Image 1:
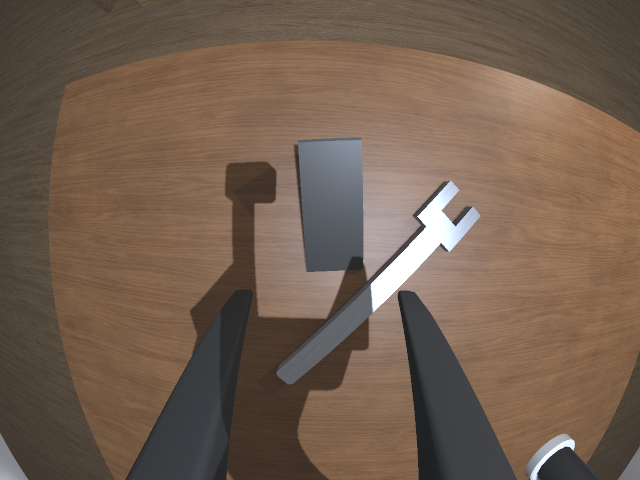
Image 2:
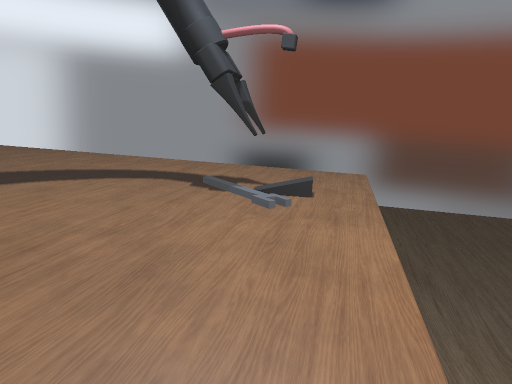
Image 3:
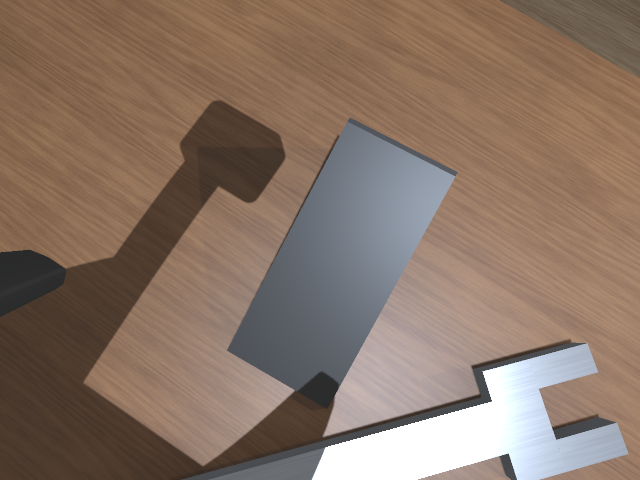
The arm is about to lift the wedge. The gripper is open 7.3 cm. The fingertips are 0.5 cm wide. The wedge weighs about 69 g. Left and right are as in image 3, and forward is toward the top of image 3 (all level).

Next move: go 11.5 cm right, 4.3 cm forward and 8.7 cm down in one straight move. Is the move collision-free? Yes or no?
No
